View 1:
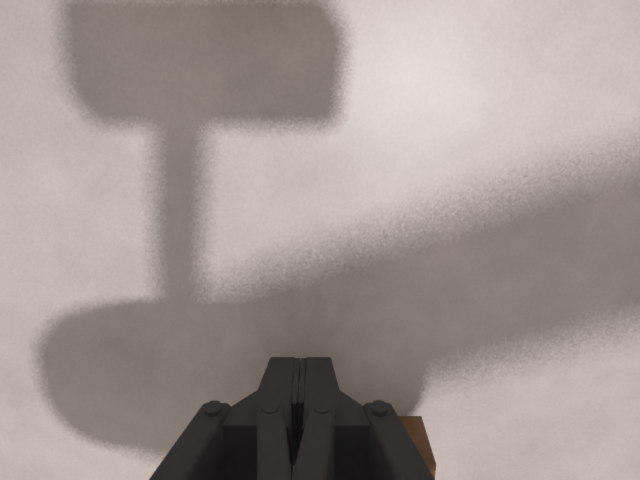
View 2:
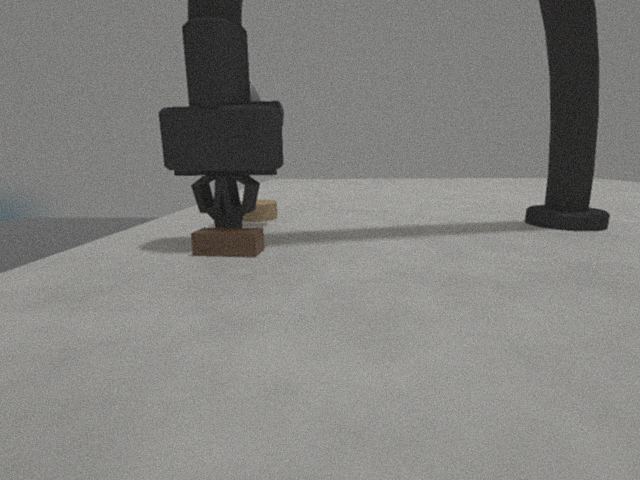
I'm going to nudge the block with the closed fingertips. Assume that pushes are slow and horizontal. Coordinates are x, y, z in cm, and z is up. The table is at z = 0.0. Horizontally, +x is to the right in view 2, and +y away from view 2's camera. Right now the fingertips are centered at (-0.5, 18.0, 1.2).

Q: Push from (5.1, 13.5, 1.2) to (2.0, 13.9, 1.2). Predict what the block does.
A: It slides along with almost no turn.
